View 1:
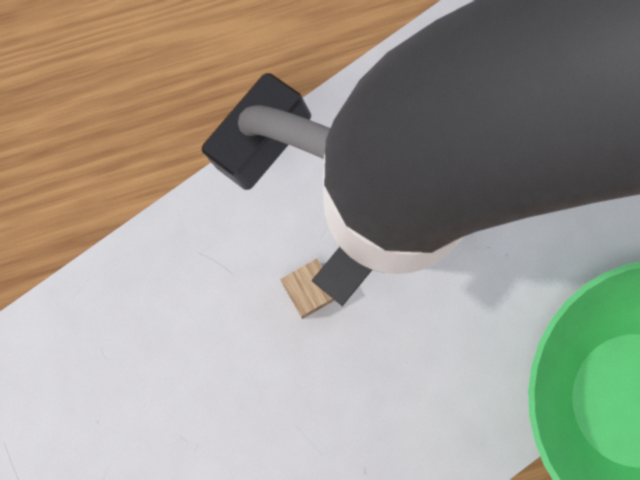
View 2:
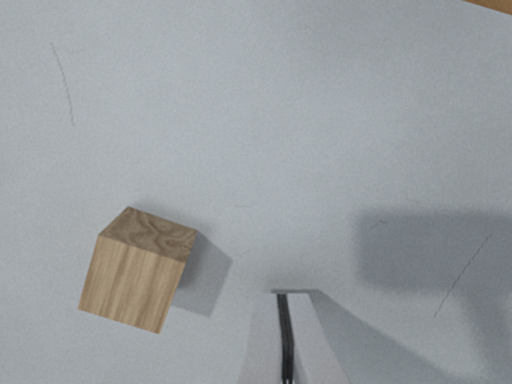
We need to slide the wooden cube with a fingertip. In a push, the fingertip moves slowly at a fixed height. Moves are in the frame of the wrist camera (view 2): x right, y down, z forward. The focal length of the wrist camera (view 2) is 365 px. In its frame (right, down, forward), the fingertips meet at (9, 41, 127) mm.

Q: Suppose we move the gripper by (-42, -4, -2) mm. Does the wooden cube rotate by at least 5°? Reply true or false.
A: true
